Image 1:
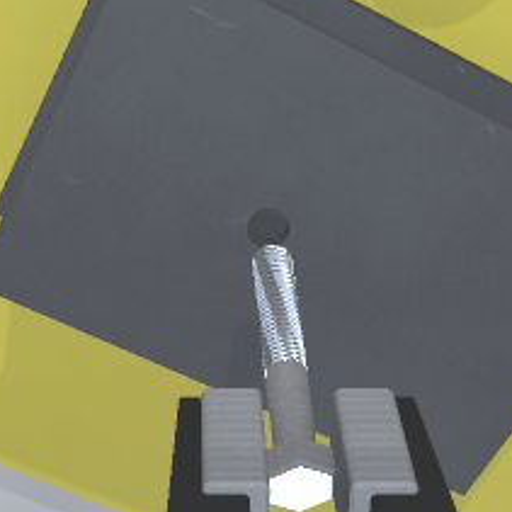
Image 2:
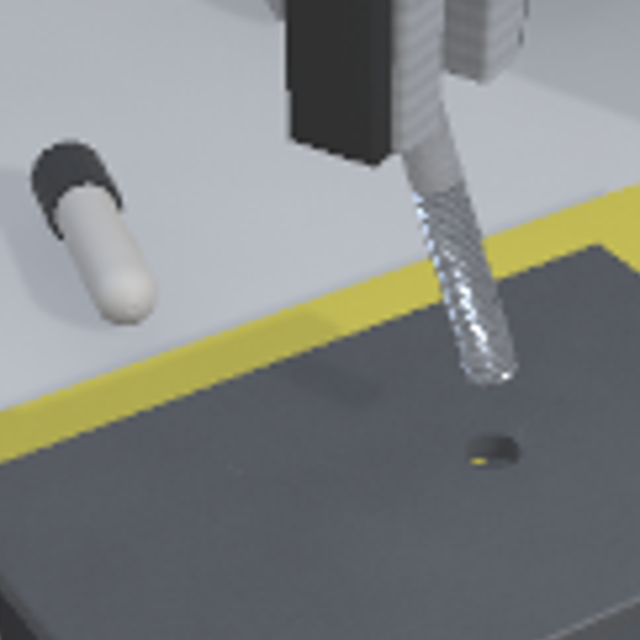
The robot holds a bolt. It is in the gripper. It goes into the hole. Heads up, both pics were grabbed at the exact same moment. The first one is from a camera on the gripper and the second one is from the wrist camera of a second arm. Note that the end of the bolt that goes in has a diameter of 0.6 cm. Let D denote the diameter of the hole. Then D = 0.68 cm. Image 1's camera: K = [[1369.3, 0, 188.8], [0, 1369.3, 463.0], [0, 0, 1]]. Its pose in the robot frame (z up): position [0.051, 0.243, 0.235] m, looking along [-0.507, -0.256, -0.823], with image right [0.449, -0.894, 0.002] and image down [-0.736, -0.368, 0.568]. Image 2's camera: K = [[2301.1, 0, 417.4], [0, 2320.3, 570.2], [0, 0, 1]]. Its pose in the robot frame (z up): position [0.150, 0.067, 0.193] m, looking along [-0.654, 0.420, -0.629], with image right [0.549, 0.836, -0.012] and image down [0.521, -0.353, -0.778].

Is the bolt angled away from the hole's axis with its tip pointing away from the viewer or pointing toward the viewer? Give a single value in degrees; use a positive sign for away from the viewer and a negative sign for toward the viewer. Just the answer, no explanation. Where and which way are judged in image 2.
-6
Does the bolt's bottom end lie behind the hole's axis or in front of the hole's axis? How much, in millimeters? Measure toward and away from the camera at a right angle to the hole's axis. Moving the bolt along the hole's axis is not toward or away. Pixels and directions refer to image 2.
0.0 mm
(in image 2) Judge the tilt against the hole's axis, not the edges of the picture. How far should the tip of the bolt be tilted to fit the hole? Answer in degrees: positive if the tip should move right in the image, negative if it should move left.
-15°
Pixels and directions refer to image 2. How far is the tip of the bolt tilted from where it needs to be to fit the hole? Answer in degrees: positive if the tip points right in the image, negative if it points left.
+15°
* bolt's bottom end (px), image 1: [271, 258]
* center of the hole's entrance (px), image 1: [268, 228]
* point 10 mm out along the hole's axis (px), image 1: [271, 256]
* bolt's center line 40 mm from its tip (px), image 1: [296, 463]
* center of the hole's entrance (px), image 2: [492, 451]
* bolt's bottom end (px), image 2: [493, 372]
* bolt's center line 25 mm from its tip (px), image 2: [433, 169]
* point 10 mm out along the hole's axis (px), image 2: [493, 378]
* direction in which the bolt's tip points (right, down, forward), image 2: [0.27, 0.81, 0.52]
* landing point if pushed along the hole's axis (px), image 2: [492, 451]
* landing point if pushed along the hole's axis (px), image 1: [268, 228]
